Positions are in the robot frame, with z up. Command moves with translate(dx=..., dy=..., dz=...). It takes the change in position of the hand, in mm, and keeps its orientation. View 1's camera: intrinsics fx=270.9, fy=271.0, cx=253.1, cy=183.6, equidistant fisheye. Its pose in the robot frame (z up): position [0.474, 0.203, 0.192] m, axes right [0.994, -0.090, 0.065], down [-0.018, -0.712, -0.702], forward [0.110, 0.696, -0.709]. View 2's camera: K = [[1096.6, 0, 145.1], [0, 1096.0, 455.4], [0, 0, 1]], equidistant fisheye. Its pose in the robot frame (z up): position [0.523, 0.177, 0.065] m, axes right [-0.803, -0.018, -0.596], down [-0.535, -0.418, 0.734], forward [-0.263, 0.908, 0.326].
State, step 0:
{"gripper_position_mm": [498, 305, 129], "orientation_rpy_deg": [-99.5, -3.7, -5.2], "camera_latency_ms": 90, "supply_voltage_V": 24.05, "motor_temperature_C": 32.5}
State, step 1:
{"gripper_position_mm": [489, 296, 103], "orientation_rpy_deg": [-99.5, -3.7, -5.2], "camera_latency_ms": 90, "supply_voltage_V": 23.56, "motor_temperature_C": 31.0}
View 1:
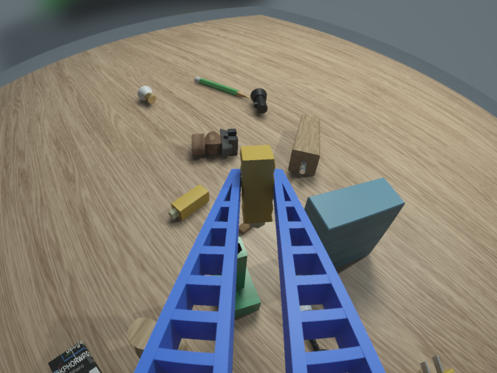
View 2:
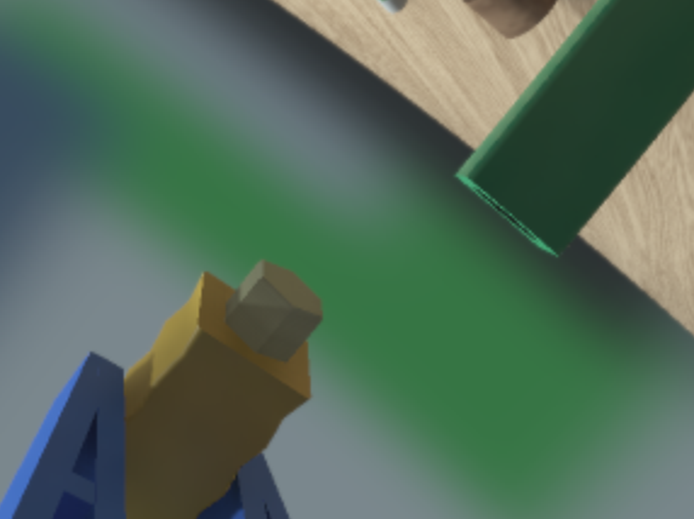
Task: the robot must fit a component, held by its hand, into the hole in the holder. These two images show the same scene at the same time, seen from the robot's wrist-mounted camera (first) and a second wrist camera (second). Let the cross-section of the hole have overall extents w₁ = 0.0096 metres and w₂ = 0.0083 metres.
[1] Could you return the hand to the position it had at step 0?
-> translate(dx=9, dy=9, dz=26)

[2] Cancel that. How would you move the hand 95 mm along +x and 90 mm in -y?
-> translate(dx=95, dy=-90, dz=0)
